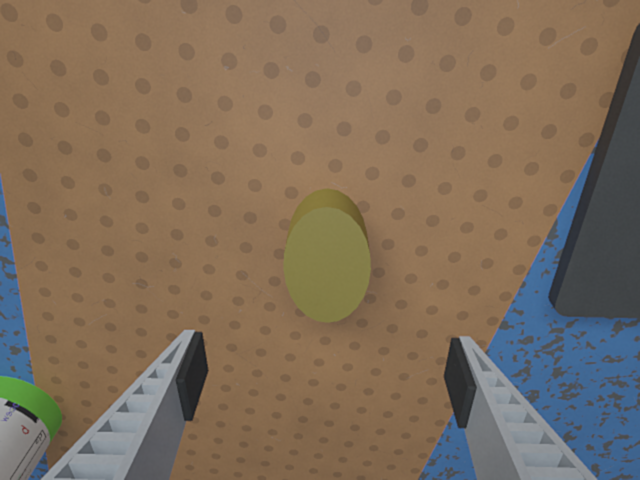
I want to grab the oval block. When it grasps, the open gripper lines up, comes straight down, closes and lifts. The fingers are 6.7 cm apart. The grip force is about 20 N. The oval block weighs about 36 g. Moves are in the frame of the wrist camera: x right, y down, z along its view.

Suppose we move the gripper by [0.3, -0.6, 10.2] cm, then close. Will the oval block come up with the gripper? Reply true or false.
true

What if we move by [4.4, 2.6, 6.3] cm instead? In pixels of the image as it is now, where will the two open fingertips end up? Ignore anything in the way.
[348, 375] and [509, 379]

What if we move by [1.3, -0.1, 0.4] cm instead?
[254, 345] and [488, 350]
